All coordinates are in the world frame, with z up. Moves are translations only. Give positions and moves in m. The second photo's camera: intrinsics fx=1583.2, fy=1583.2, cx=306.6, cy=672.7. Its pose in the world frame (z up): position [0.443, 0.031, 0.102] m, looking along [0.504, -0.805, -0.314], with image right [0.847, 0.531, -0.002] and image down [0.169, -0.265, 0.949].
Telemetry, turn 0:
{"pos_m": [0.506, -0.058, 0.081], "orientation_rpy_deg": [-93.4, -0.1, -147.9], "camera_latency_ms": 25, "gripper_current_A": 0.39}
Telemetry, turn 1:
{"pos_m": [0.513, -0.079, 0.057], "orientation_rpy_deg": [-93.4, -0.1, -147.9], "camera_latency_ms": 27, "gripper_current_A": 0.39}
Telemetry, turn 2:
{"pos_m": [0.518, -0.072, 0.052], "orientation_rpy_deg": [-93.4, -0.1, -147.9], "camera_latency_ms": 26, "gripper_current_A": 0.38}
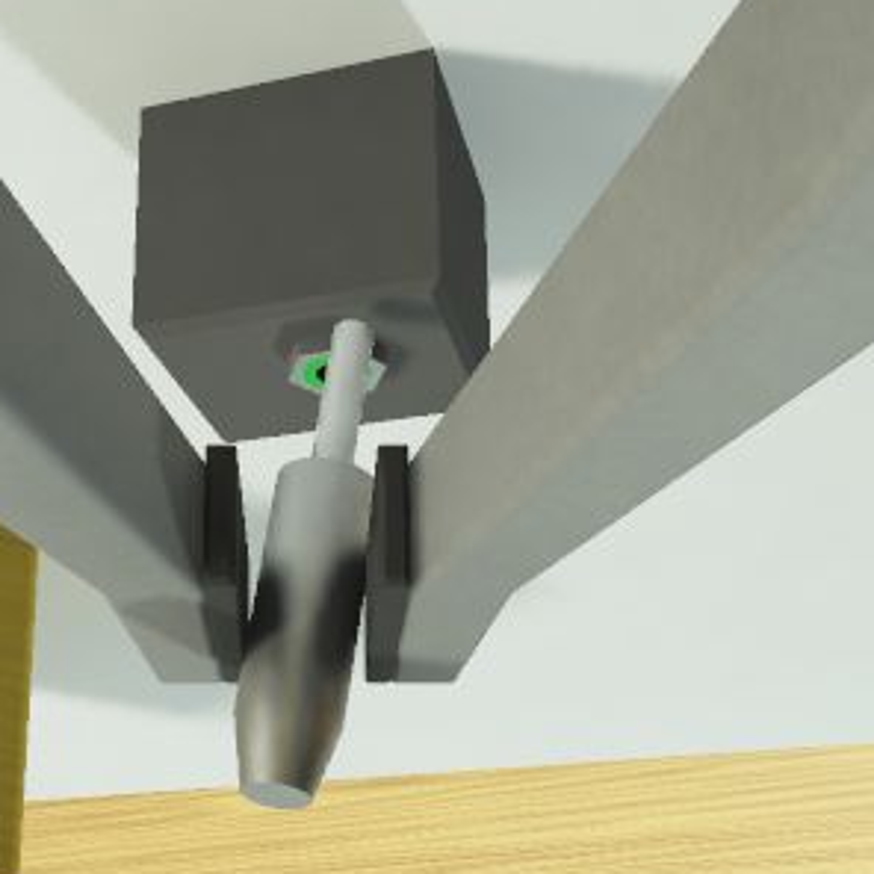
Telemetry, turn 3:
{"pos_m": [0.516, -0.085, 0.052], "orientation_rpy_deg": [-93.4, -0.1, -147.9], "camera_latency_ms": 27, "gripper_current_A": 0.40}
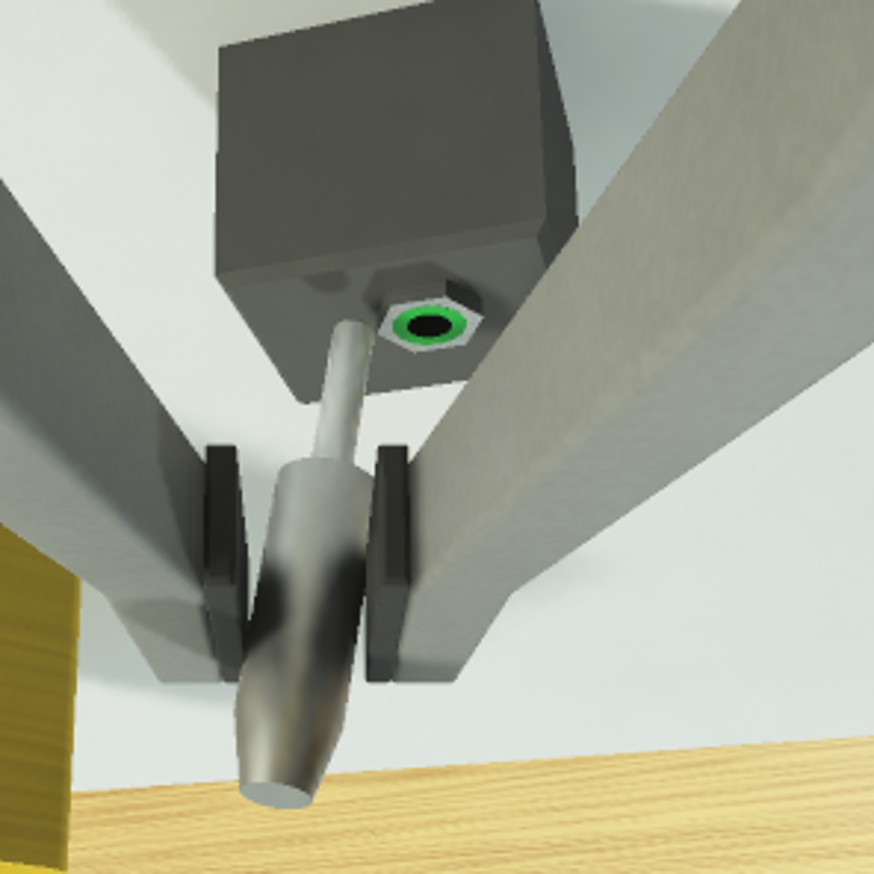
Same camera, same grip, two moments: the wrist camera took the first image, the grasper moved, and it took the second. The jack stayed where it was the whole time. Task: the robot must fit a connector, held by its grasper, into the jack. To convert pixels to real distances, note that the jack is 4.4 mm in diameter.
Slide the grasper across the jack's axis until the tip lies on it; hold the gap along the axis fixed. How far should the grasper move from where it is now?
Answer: [0.006, 0.004, 0.000]
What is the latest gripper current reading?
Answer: 0.40 A
